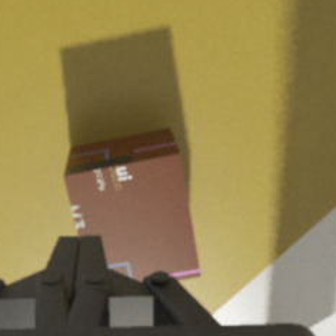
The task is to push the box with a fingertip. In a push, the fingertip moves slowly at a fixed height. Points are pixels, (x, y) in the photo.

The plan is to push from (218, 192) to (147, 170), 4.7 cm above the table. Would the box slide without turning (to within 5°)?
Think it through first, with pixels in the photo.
In the photo, it goes mostly left.
The center of mass is at (132, 209). Projected to the push's height, it's at (134, 220).
The push's line passes above the center of mass.
Pushing left, above the center of mass, turns it counterclockwise.
Answer: No.
